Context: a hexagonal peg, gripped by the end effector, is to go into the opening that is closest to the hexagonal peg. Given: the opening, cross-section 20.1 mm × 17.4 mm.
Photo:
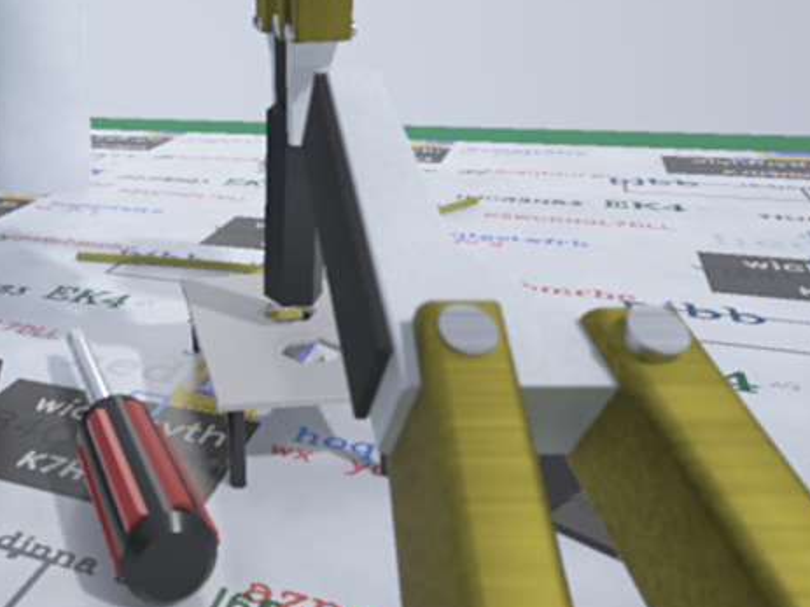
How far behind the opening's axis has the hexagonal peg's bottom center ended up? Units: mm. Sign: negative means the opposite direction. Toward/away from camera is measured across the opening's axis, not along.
-10

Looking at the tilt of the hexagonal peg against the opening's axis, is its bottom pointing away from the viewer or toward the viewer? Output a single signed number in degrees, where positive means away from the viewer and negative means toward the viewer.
7

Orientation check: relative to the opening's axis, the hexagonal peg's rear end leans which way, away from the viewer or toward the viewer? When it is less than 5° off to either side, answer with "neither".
toward

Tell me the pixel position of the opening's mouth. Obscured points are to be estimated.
[287, 311]

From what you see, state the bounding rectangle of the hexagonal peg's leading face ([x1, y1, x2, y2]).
[265, 283, 319, 307]

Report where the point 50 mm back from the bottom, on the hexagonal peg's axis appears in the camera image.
[296, 152]

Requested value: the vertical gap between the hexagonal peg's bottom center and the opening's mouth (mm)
10 mm

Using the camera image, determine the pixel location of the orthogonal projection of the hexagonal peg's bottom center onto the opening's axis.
[286, 284]

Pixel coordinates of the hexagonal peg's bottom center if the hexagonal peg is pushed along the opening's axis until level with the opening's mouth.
[293, 322]
